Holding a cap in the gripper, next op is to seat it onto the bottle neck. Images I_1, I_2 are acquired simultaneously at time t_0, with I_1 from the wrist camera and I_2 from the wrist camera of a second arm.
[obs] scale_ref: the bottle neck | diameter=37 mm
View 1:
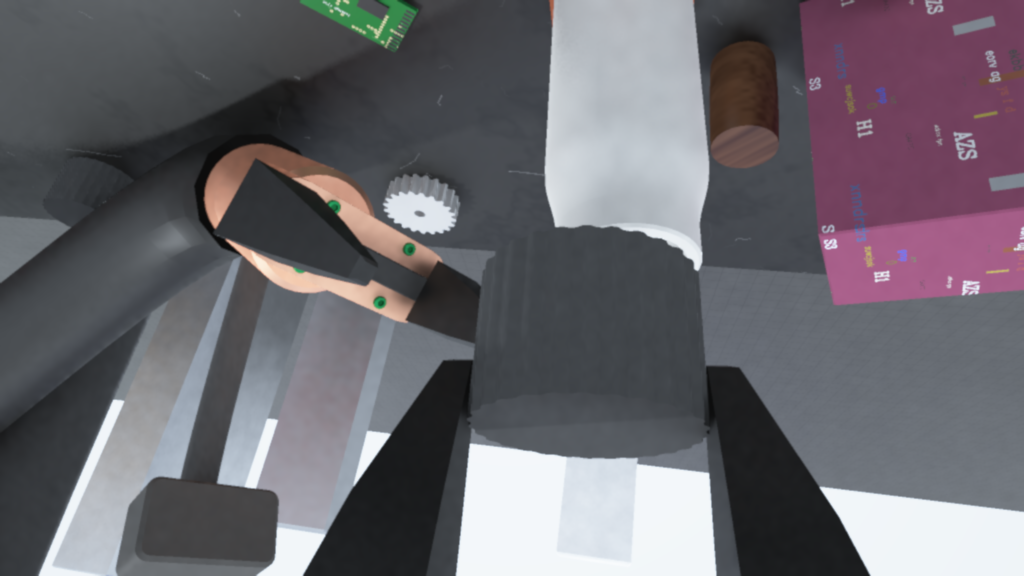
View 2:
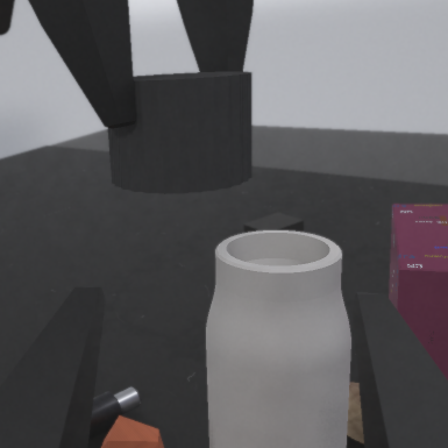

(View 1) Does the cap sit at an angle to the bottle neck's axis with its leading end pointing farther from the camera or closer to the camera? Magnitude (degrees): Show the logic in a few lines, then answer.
Leading end at [588, 283]
30 mm back along its center line: [585, 429]
If it were straight, that would be at [586, 428]
The difference has a component of 0.3 px farther from the camera
At about 1.56 px/mm, that's 0.3 / 1.56 = 0.2 mm
Its tail end leans asin(0.2 / 30) = 0° that way
=> 0 degrees
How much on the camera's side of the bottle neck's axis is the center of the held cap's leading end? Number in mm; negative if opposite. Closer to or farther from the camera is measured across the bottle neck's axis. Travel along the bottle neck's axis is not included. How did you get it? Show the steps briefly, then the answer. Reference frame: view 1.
View 1: leading end at [588, 283], bottle neck at [627, 266]
View 2: leading end at [181, 176], bottle neck at [277, 247]
Let g be the gap along the axis, d the offset away from view 1's camera, and s the offset to the right in view 1
s ≈ -8.6 mm
In view 1 it looks 3.4 mm out along the axis: 0.86 g + 0.5 d + 0.02 s = 3.4
In view 2 it looks -29.2 mm across the axis (right is positive): 0.88 d + 0.48 s = -29.2
Solving: g = 20.7 mm, d = -28.5 mm
=> 28.5
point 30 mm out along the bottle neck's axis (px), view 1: [629, 377]
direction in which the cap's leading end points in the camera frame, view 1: [0.07, -0.88, 0.46]
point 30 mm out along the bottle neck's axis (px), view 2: [277, 148]
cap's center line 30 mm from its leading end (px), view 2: [177, 77]
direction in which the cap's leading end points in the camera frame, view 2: [0.05, 0.96, 0.29]
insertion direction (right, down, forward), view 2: [0.05, 0.96, 0.28]
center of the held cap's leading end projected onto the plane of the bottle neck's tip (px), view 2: [184, 240]
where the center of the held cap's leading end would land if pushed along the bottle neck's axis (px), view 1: [589, 200]
